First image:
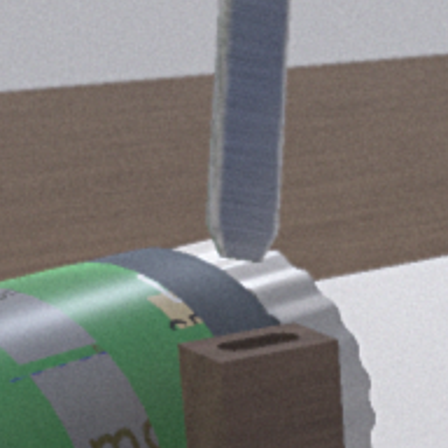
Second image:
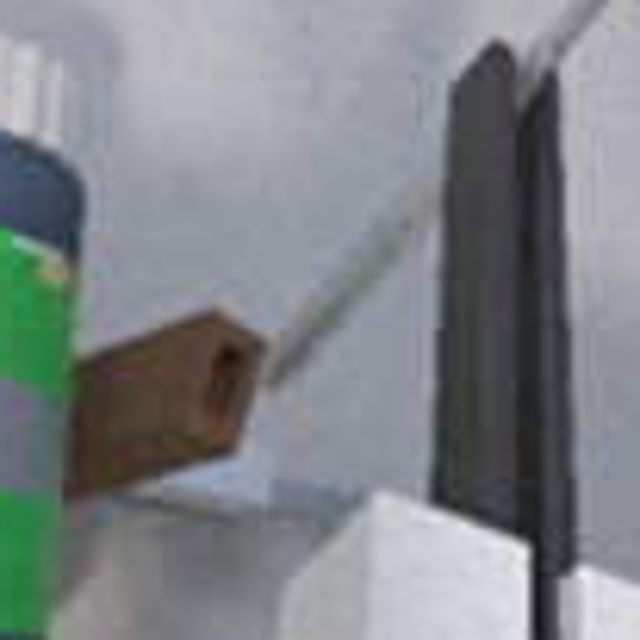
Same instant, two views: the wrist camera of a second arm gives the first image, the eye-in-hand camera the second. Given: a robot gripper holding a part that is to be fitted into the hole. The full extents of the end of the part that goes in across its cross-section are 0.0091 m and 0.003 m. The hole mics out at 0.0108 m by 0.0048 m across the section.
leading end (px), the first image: (240, 259)
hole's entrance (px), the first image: (259, 341)
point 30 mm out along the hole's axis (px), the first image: (241, 103)
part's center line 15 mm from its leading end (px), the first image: (247, 139)
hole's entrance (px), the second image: (224, 380)
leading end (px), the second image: (272, 376)
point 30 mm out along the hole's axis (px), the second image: (372, 331)
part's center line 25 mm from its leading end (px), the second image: (369, 262)
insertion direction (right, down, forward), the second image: [-0.69, 0.37, 0.63]
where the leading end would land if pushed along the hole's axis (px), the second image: (221, 393)
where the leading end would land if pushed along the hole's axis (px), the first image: (247, 344)

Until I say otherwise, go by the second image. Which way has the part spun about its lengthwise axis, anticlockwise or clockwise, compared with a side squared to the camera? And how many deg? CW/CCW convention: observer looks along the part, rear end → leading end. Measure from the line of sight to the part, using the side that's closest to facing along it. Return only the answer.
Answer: anticlockwise, 22 deg

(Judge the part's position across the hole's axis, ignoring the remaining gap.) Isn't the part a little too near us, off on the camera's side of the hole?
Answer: Yes

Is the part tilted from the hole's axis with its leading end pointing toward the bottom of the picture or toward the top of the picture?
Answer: down

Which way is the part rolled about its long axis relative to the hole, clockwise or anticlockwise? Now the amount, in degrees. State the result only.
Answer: clockwise, 4 deg

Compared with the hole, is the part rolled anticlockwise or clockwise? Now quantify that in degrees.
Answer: clockwise, 4 deg
